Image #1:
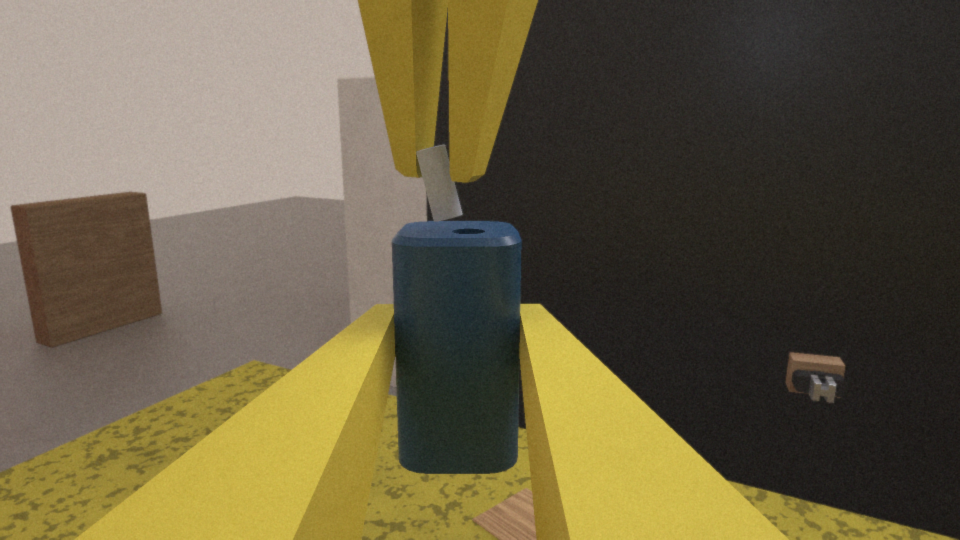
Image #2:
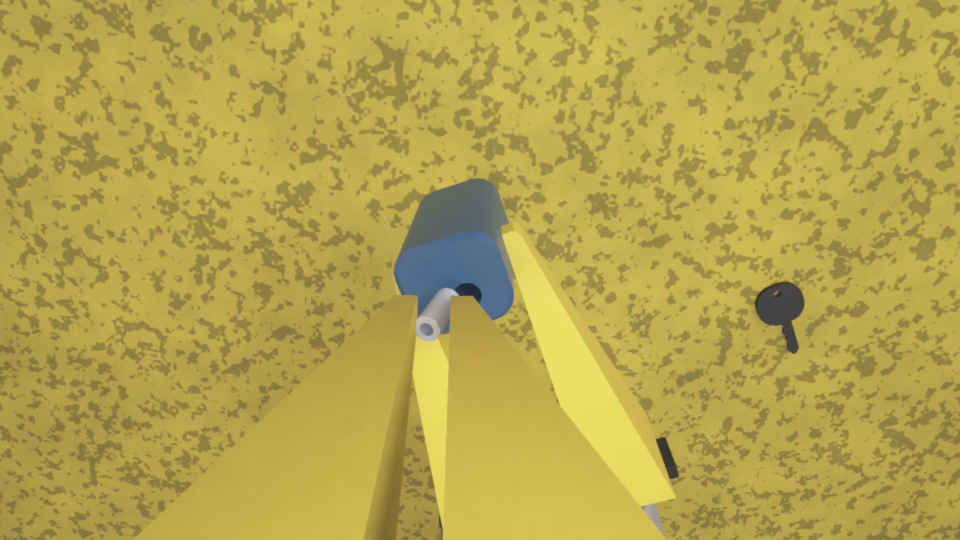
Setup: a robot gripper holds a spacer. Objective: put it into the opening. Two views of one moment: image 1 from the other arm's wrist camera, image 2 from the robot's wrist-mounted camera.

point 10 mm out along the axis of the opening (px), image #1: [468, 183]
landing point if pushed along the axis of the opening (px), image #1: [448, 230]
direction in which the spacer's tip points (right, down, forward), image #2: [0.27, -0.39, 0.88]
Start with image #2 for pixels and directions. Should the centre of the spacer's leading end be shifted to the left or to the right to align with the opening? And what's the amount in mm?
right, 4.6 mm
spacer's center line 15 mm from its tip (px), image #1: [430, 148]
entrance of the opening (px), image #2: [467, 295]
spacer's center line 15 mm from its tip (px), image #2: [426, 329]
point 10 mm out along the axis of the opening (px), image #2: [465, 314]
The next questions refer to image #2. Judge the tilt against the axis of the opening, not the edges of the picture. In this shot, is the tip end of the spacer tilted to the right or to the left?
It's tilted to the right.
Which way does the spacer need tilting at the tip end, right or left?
Left
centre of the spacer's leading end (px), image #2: [448, 299]
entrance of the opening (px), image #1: [468, 231]
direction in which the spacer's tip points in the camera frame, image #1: [0.24, 0.96, 0.16]
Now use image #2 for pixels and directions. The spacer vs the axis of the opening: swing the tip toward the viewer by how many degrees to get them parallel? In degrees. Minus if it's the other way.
-3
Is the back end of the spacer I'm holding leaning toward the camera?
No.
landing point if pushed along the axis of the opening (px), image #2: [448, 295]
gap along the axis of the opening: 2.6 mm
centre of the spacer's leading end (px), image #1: [448, 217]
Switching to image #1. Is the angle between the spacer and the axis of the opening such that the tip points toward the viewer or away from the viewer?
toward
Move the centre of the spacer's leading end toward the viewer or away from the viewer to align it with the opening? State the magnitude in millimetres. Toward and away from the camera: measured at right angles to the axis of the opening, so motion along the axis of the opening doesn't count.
toward, 1.7 mm
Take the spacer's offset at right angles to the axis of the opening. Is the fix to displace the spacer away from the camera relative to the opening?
No
